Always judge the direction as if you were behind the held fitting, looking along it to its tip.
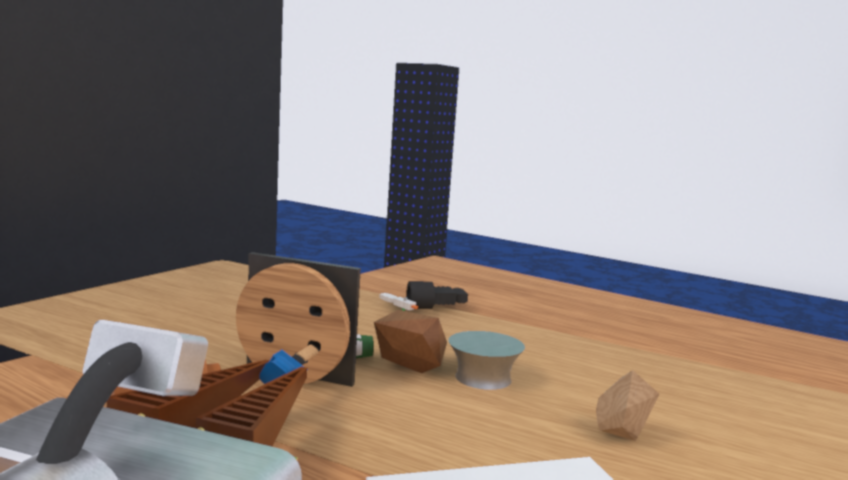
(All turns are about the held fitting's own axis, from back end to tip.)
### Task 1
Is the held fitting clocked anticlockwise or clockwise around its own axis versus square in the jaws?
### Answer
clockwise

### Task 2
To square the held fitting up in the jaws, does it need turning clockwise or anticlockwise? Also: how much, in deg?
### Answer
anticlockwise, 29°
